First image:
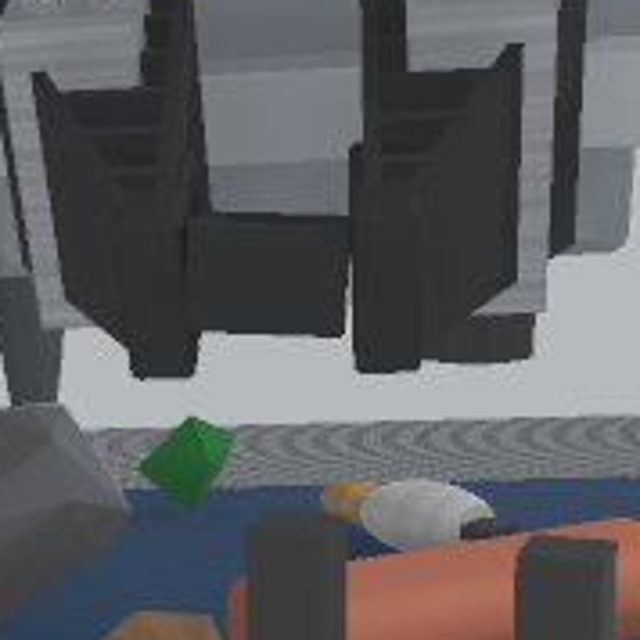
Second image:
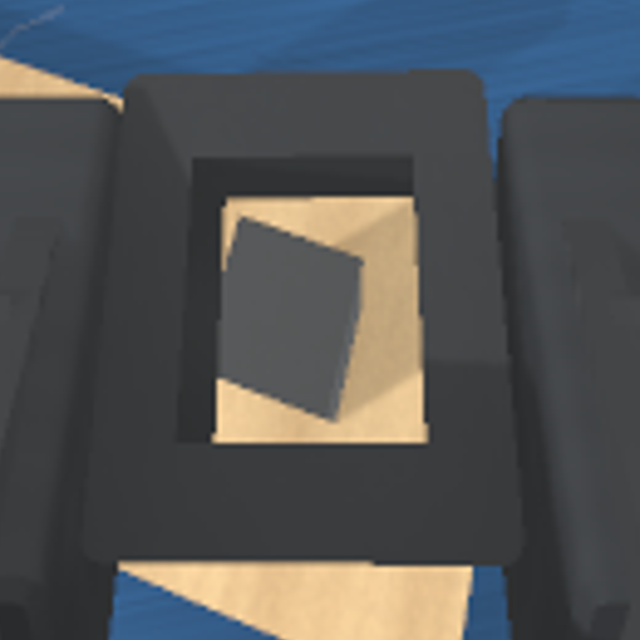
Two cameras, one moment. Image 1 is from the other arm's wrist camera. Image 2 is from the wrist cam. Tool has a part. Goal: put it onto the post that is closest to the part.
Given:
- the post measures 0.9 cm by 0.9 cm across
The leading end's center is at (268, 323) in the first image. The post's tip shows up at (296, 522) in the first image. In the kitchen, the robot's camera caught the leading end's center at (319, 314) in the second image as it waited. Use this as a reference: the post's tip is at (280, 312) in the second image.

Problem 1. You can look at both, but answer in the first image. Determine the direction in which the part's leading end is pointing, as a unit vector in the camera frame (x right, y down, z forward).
[-0.02, 0.98, 0.21]
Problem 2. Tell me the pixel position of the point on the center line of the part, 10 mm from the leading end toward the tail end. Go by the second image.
(304, 294)
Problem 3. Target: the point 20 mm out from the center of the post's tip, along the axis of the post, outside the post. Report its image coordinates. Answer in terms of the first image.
(295, 348)
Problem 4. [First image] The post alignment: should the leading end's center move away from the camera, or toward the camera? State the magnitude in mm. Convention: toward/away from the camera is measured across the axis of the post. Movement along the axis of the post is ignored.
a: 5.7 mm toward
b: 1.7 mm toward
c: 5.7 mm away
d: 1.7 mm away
b
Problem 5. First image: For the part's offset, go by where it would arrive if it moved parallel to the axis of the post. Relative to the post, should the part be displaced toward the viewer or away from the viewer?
Toward the viewer
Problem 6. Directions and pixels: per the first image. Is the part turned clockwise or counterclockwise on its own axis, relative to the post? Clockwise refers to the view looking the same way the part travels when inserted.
Counterclockwise
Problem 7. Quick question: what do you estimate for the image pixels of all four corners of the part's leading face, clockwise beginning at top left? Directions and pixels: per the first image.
(199, 309), (346, 315), (344, 338), (183, 332)
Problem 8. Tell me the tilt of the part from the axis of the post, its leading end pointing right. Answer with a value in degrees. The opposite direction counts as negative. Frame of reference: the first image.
-2
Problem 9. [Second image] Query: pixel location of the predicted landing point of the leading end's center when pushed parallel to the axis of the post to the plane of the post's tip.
(327, 341)
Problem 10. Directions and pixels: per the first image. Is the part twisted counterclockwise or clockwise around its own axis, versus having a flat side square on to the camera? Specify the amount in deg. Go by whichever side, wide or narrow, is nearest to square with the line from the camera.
Clockwise, 3°
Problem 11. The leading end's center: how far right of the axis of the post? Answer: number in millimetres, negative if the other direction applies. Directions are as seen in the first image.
-3.0
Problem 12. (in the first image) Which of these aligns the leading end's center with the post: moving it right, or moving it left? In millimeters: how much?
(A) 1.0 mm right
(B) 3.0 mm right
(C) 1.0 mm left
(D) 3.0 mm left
B
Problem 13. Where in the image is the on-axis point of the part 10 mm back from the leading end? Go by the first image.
(271, 233)
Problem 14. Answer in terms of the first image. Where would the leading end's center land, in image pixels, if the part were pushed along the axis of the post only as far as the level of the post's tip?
(269, 518)
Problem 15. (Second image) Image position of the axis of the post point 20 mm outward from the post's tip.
(261, 282)
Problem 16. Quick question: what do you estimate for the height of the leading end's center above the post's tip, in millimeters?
22.6 mm
